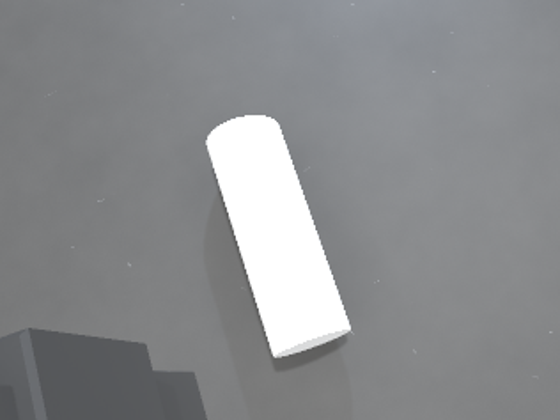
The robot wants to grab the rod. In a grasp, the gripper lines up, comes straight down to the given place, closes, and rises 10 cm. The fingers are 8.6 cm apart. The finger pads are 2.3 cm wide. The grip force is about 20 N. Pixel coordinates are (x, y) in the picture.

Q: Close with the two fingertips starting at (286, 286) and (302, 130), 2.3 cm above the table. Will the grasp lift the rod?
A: No
